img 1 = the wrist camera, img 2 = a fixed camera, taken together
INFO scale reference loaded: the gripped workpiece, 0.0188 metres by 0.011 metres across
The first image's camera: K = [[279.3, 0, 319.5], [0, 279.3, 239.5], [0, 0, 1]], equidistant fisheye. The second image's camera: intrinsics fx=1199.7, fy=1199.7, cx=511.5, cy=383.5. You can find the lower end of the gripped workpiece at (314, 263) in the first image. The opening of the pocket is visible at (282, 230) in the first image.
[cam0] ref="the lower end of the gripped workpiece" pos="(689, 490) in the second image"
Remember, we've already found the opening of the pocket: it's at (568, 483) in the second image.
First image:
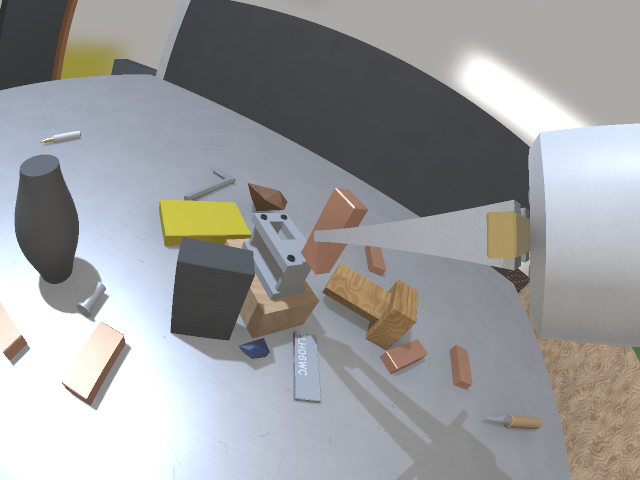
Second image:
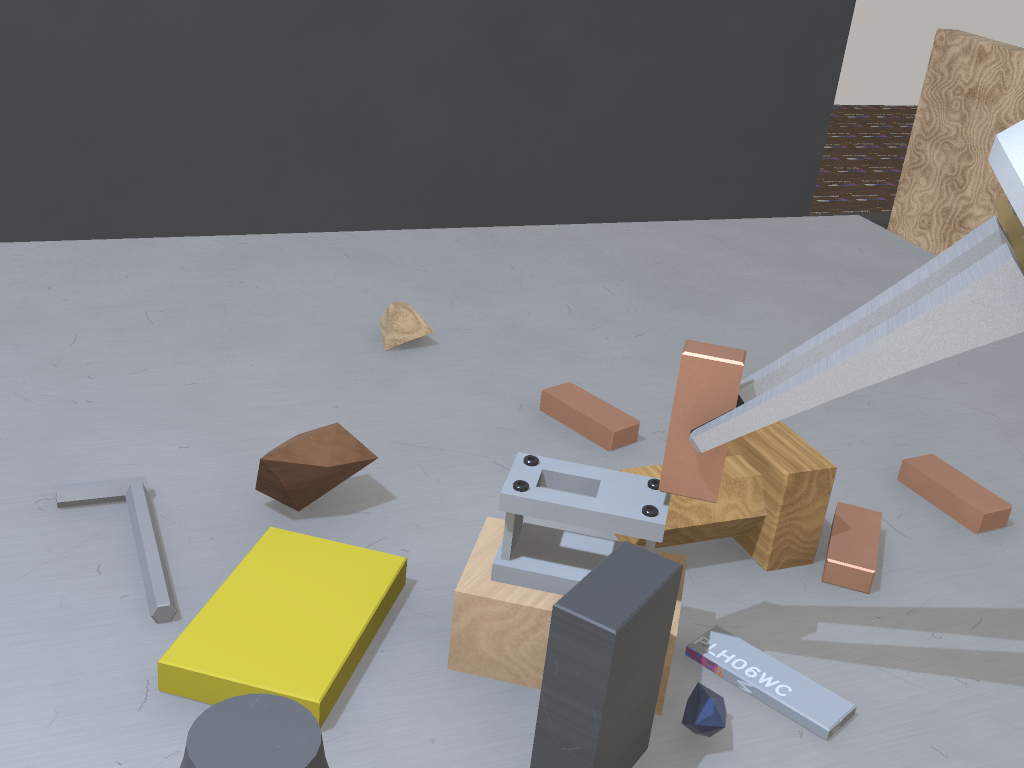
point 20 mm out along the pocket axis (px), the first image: (292, 207)
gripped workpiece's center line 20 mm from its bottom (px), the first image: (328, 239)
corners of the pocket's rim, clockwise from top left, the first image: (269, 221), (283, 221), (295, 239), (281, 240)
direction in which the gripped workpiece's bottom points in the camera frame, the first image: [-0.41, 0.75, 0.52]
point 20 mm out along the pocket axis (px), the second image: (576, 429)
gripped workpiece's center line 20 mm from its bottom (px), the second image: (699, 435)
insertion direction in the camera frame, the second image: [-0.10, 0.90, 0.43]
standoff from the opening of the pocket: 5.6 mm
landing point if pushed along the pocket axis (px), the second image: (686, 504)
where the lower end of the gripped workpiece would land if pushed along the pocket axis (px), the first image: (310, 269)
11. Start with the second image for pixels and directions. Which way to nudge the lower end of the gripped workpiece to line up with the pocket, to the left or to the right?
left
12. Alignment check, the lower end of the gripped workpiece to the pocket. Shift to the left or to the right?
left
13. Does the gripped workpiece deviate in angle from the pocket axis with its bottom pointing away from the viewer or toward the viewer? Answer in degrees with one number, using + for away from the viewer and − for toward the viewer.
+0.7
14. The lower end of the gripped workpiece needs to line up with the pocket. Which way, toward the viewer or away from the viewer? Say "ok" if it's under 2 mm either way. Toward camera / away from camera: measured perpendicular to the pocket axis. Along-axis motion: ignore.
ok
